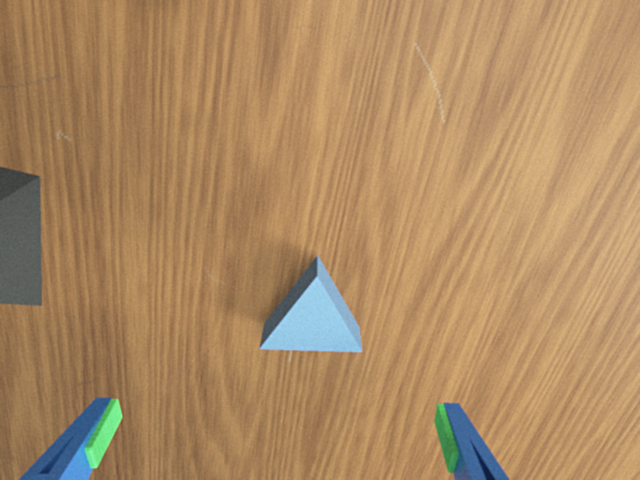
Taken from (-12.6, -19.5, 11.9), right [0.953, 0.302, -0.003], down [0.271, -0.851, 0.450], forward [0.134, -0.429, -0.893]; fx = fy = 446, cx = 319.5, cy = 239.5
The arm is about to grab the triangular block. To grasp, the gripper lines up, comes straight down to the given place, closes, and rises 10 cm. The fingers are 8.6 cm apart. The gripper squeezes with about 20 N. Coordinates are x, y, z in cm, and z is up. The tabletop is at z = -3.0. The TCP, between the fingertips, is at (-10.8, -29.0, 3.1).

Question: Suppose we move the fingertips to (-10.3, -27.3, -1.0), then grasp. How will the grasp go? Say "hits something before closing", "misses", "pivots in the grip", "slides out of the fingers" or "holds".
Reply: misses
